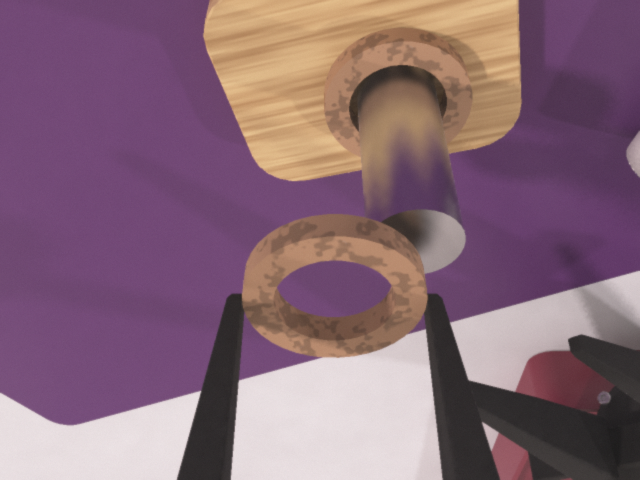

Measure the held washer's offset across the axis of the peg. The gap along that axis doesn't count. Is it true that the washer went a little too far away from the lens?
Yes
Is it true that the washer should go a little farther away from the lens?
No
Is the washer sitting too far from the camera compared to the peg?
Yes
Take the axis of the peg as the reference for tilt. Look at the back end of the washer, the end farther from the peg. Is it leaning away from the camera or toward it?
Toward it
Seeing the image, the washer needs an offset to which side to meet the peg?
The right
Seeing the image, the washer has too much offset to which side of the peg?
The left
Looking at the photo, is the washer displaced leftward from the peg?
Yes
